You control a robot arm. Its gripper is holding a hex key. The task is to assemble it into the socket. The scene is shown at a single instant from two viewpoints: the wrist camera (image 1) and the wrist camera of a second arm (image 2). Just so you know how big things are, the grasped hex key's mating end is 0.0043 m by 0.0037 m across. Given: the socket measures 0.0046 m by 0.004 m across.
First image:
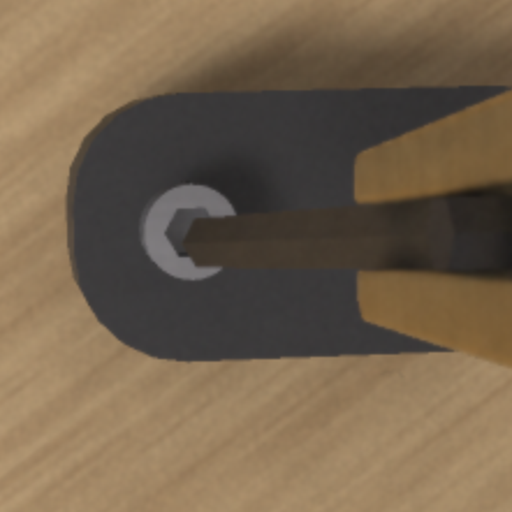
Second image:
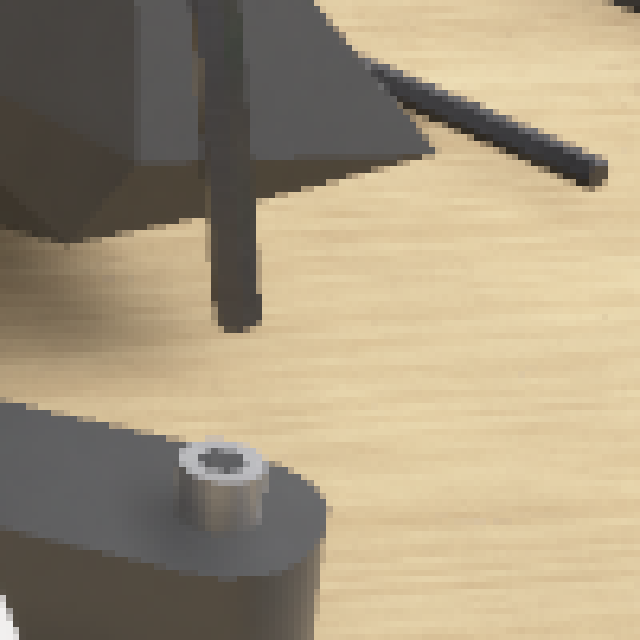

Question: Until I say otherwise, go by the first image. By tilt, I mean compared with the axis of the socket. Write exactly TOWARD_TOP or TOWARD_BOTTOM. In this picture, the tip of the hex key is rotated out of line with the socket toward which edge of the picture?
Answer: TOWARD_BOTTOM
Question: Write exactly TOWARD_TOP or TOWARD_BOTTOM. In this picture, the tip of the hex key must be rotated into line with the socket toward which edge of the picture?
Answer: TOWARD_TOP
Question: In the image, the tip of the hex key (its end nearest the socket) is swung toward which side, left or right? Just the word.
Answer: left
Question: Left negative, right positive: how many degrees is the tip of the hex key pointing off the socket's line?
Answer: -8°
